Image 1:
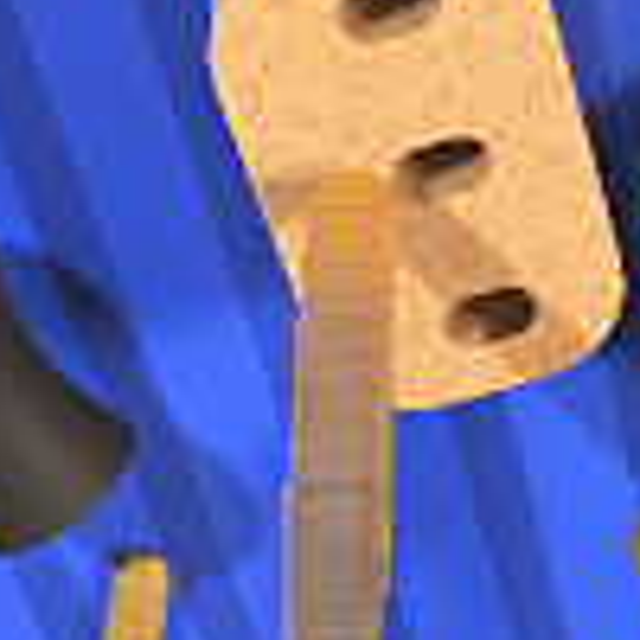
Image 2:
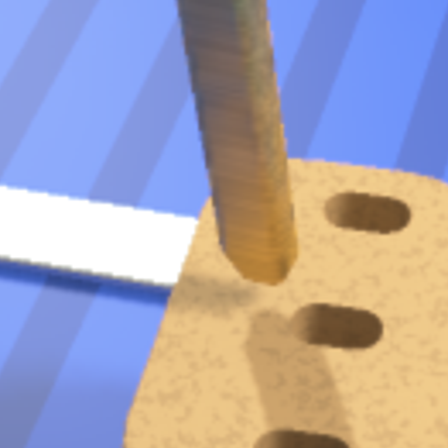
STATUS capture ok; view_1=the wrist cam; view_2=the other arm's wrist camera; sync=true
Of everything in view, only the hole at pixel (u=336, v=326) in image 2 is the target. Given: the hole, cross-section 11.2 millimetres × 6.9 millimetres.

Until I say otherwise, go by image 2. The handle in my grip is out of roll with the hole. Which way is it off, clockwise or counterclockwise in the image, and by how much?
Clockwise, by 11°.
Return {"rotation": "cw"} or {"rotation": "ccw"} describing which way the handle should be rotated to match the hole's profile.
{"rotation": "ccw"}
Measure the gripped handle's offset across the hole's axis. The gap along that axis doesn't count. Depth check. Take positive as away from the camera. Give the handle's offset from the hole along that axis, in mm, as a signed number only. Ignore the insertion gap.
+5.5
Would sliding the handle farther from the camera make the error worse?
Yes
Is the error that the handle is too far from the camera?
Yes
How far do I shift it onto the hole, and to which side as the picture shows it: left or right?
8.2 mm to the right
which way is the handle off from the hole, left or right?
left
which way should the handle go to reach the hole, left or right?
right
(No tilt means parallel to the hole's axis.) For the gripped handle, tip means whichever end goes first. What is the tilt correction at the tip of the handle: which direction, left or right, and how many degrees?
Left, 3°
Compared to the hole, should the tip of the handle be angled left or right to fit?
Left.
